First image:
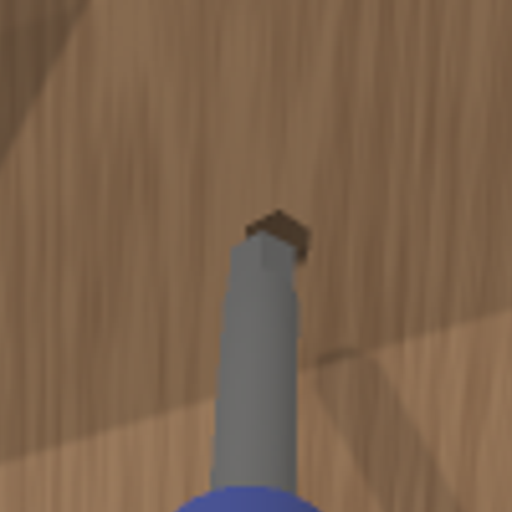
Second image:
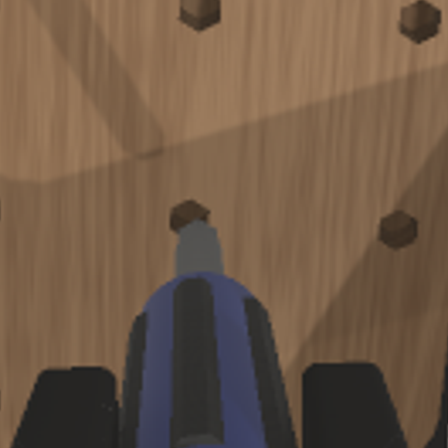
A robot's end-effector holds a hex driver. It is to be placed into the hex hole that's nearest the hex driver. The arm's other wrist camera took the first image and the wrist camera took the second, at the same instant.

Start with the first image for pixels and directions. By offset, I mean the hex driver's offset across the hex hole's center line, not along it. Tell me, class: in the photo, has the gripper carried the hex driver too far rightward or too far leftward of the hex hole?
It has carried it too far leftward.
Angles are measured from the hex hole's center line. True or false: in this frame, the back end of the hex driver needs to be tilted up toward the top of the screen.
True
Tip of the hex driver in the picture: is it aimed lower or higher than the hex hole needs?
higher
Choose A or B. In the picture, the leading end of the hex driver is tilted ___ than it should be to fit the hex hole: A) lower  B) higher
B
